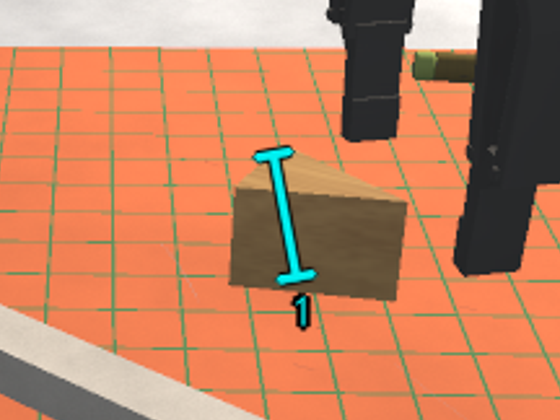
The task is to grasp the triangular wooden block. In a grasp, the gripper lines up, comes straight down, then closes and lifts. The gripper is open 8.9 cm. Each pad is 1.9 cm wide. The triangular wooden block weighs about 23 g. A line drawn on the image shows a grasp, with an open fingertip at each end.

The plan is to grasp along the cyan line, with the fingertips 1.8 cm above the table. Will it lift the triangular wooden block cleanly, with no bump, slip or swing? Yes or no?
Yes
